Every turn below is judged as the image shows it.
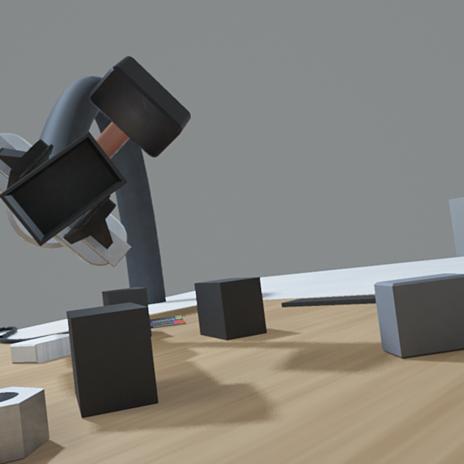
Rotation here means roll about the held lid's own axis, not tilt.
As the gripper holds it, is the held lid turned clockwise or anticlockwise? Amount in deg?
clockwise, 11°

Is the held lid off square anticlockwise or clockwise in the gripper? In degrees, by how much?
clockwise, 11°
